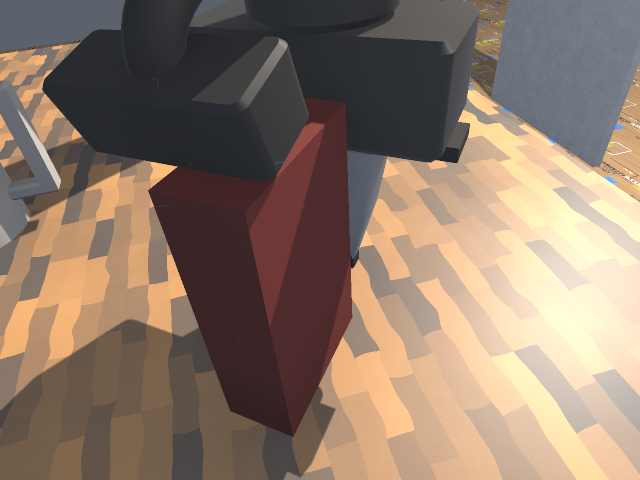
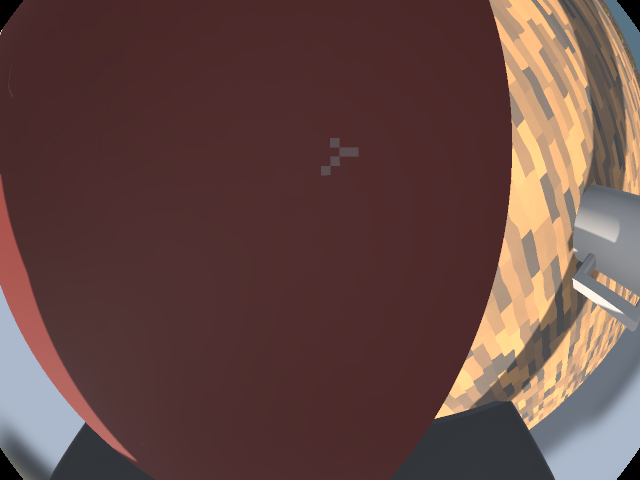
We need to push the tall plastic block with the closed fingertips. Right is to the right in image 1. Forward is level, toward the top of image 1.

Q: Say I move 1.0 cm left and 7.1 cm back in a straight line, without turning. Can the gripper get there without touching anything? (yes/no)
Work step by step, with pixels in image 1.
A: Path of the gripper's tip: (337, 258) to (316, 377)
Height above the table: 0.8 cm to 0.8 cm
After 0.3 cm, the body of the gripper hits the tall plastic block at (345, 107).
Answer: no
